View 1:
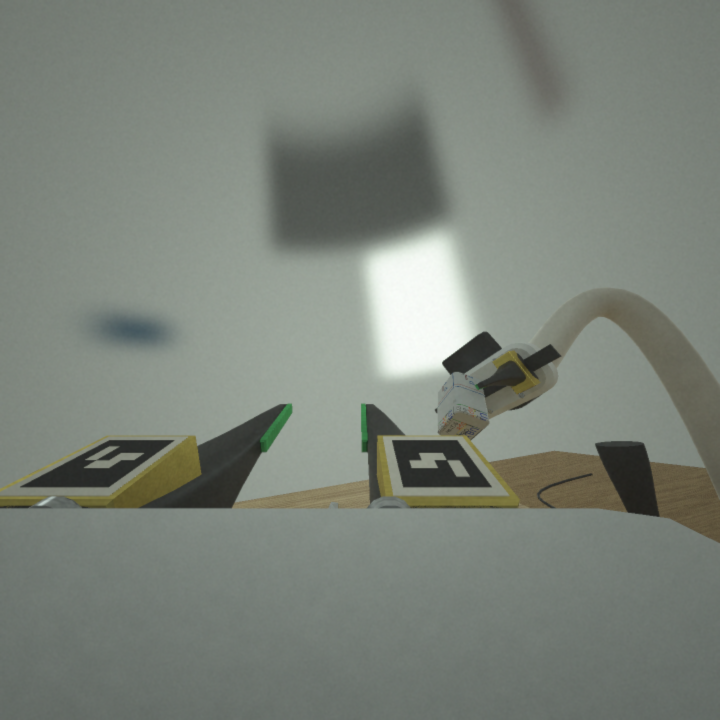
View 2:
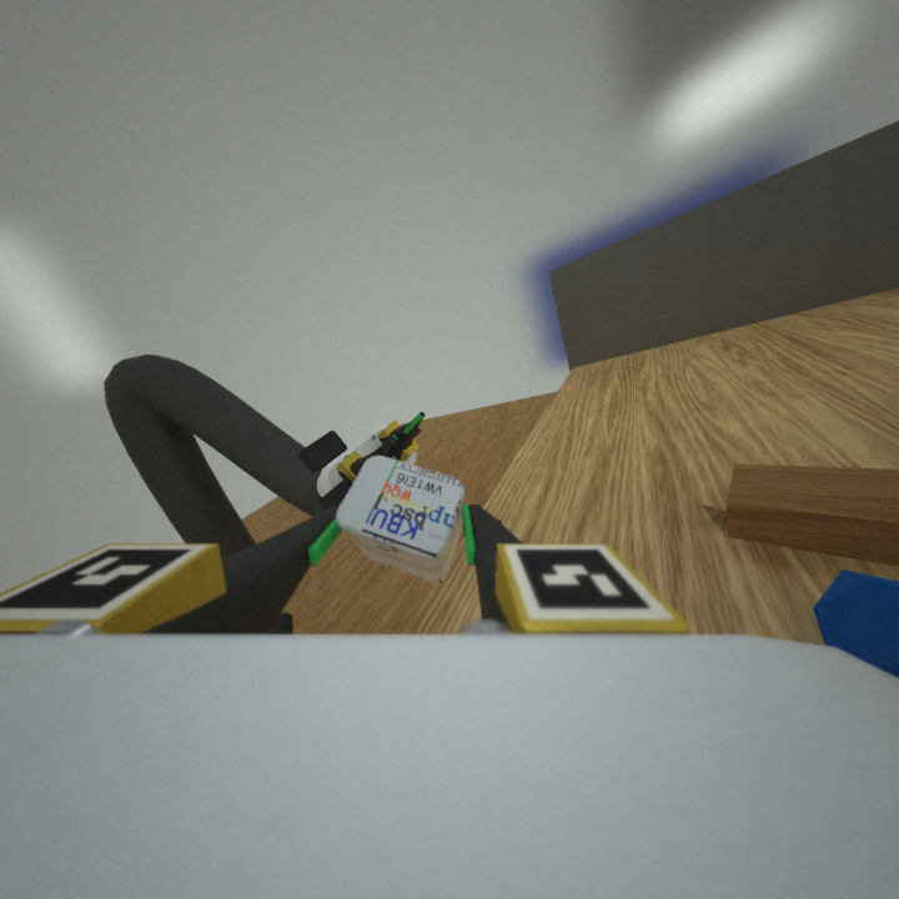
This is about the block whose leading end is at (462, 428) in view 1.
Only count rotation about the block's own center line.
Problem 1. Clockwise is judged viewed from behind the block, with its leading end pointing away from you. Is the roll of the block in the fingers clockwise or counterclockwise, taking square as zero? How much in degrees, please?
Clockwise, 19°
